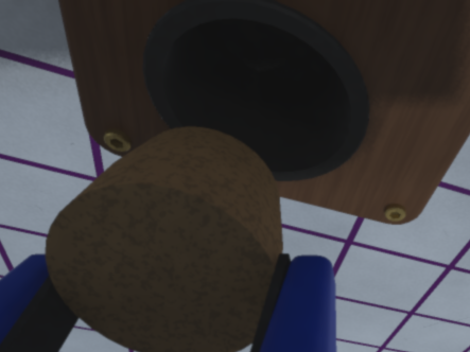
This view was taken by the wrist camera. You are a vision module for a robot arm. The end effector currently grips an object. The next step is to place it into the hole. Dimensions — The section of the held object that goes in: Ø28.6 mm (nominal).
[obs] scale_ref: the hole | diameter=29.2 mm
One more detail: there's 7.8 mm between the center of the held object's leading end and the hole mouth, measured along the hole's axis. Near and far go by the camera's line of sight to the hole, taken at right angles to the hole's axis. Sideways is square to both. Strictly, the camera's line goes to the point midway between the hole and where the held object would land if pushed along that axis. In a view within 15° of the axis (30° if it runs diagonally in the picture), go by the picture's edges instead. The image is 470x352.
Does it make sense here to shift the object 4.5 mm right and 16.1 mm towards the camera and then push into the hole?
Not yet. Tilt the object's tail end 4° right and 21° away from the camera, pivoting on its leading end. Then make that move, and guide it straight in.

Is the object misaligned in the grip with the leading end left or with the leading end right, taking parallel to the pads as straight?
left
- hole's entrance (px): (260, 107)
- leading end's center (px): (208, 196)
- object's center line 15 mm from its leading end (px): (186, 244)
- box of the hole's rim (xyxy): [162, 18, 350, 172]
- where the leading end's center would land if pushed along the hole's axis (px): (217, 163)
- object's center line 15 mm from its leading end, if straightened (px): (189, 268)
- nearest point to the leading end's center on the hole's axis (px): (251, 142)
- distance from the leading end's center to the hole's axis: 16.7 mm
